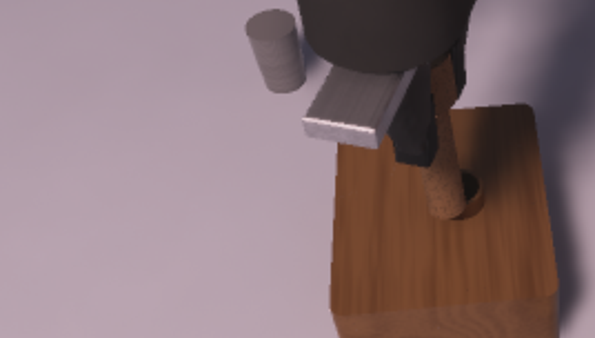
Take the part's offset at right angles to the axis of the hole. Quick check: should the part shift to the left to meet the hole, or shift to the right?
It should shift to the right.
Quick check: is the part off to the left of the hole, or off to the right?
It's off to the left.
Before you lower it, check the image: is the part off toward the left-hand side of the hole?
Yes
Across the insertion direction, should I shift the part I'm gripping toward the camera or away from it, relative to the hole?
I should shift it away from the camera.
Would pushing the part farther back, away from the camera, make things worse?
No
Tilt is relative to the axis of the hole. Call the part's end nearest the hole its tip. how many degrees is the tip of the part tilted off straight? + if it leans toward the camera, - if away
+8°
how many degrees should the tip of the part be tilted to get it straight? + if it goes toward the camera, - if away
-8°
